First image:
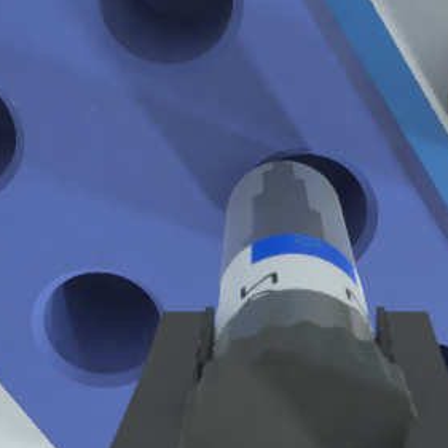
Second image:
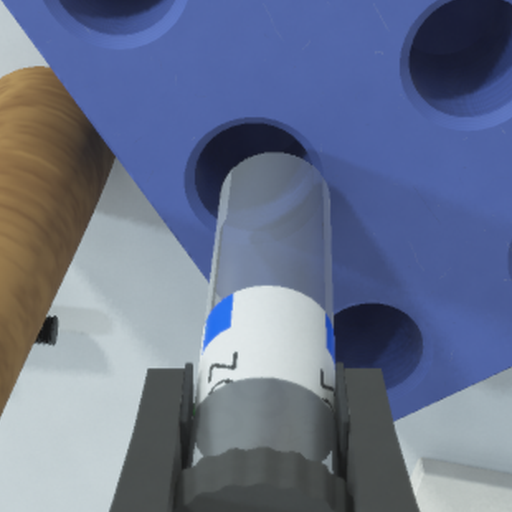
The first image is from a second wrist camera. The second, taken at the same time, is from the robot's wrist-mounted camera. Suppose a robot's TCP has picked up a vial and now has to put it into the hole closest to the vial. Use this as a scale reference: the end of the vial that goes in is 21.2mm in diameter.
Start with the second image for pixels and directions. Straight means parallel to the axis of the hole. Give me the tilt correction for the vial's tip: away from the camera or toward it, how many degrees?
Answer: Away from the camera, 6°
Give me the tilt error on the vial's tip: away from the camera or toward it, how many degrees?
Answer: Toward the camera, 6°
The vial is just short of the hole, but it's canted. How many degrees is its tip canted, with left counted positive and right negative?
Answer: -2°
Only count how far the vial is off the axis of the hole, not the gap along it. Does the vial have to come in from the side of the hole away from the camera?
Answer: Yes
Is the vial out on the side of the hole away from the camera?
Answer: Yes
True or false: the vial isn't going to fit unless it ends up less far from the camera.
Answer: True
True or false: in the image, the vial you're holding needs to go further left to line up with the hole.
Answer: True
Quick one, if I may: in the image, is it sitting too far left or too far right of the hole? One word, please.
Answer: right
